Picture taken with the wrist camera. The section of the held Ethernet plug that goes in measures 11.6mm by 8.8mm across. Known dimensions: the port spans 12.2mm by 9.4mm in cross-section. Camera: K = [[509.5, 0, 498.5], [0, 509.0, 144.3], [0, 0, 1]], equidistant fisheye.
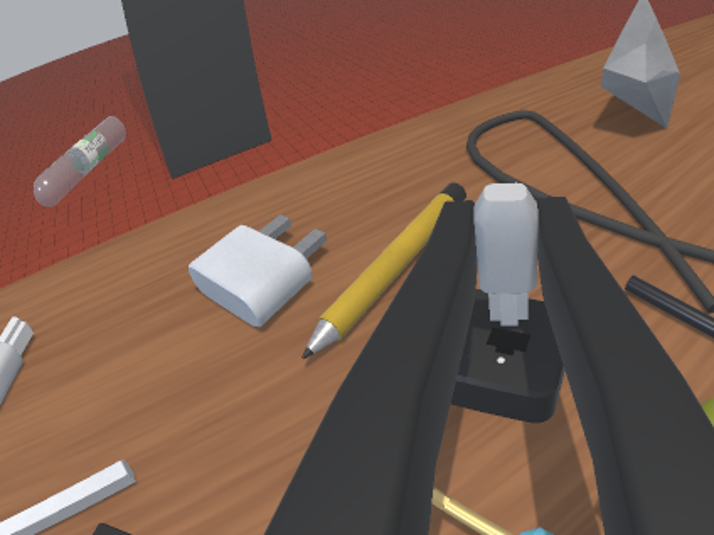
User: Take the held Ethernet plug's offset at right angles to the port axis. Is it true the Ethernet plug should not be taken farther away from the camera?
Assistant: Yes
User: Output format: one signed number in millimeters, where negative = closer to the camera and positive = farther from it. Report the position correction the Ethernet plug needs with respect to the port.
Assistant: -9.6
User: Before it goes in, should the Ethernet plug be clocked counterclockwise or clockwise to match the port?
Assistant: clockwise
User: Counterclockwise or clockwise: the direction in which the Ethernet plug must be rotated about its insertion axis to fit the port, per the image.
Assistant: clockwise
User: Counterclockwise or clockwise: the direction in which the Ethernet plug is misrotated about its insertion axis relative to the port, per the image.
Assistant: counterclockwise
